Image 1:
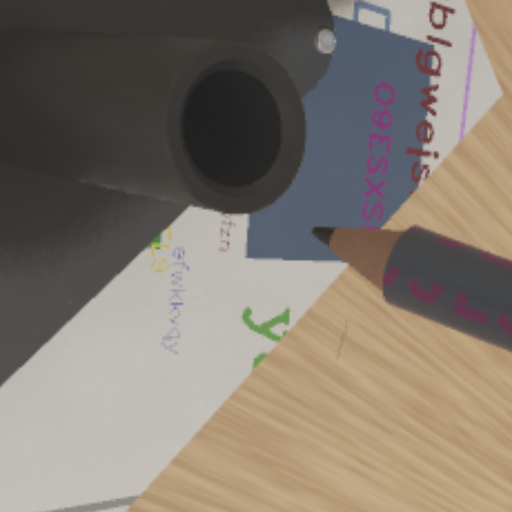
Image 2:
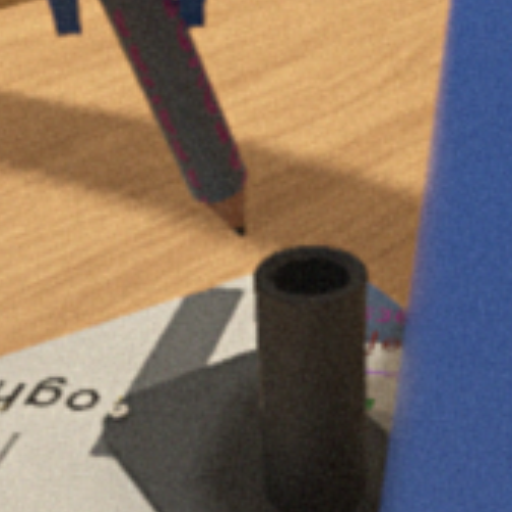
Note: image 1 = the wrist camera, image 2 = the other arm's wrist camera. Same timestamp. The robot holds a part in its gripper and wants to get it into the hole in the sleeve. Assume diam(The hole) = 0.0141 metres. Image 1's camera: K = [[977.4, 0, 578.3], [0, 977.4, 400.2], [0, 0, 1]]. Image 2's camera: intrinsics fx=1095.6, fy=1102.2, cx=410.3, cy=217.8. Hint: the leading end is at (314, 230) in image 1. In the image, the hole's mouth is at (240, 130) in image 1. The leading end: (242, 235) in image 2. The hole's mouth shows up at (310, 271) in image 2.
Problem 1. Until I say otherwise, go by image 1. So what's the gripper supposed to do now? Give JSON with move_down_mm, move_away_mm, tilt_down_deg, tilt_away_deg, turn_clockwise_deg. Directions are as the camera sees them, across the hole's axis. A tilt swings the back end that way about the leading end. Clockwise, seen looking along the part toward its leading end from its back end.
{"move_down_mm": -10.5, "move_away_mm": -5.5, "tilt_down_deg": -9, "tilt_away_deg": -19, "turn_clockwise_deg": 0}
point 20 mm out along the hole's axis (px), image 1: (351, 146)
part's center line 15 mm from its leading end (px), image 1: (420, 271)
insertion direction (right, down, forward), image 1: [-0.81, -0.24, 0.54]
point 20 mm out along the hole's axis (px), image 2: (308, 170)
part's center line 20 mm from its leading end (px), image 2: (204, 149)
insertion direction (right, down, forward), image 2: [-0.02, 0.89, 0.46]
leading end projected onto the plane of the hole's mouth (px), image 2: (245, 280)
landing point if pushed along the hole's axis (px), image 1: (267, 220)
